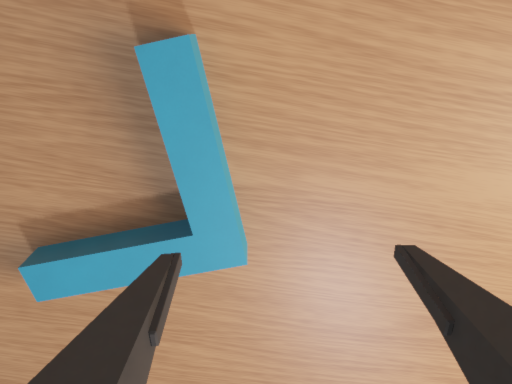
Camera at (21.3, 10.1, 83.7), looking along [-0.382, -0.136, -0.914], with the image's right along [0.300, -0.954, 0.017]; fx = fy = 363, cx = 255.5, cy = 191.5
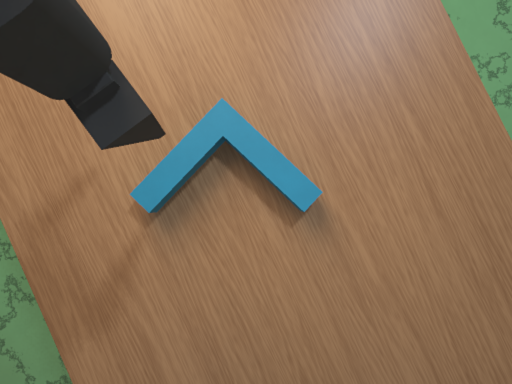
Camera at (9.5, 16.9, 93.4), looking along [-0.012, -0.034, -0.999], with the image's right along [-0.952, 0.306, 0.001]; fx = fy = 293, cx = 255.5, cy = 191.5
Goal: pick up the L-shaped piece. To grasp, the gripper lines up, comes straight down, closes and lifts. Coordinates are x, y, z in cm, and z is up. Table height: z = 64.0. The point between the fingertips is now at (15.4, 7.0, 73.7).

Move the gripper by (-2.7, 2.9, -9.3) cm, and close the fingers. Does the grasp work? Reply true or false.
true

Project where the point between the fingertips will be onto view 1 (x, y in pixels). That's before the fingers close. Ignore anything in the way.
(209, 189)

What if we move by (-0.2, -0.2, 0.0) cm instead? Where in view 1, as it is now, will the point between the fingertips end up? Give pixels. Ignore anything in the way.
(290, 259)

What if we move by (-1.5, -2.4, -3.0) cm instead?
(321, 256)

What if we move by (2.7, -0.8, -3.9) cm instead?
(320, 149)

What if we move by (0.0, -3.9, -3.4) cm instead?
(366, 231)

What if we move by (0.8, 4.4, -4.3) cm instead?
(183, 152)

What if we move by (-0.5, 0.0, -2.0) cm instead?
(278, 234)

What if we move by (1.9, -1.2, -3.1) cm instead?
(326, 176)

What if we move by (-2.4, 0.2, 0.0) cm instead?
(258, 307)
